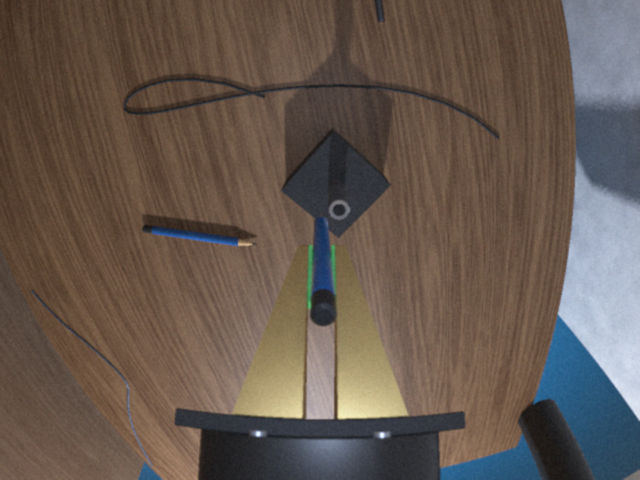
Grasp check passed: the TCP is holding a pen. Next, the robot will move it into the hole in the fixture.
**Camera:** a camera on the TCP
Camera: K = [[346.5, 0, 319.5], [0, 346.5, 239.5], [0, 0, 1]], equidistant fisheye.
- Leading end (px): [320, 215]
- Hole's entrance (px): [339, 210]
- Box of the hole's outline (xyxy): [332, 203, 345, 216]
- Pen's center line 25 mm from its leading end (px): [321, 227]
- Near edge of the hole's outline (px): [338, 203]
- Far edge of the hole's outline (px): [339, 216]
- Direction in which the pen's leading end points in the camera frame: [-0.01, -0.31, 0.95]
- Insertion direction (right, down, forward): [0.01, -0.41, 0.91]
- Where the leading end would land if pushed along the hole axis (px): [320, 210]
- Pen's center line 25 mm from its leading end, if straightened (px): [320, 232]

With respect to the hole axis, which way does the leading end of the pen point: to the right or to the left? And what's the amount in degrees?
1° left

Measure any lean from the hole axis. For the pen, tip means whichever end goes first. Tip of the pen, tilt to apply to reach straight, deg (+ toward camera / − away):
6°

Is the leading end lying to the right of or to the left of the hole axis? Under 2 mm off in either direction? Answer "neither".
Left
